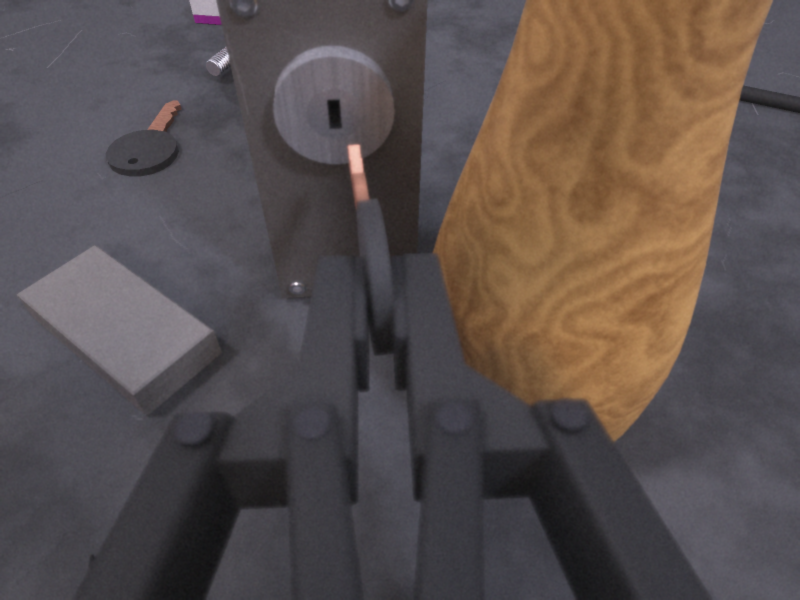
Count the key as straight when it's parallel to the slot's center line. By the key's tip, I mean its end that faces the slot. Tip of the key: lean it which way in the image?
Right

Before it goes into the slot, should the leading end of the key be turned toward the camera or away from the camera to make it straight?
away

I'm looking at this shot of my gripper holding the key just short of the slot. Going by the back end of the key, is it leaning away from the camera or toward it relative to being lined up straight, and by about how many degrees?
Away from the camera, 2°

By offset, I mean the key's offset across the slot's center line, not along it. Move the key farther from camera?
No

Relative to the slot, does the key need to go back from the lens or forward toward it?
Forward toward the lens, 2.0 mm.

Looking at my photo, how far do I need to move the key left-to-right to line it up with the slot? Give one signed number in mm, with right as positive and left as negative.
-3.8 mm

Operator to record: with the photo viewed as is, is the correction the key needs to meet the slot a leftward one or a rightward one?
Leftward

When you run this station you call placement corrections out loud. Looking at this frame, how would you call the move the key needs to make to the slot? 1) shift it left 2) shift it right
1
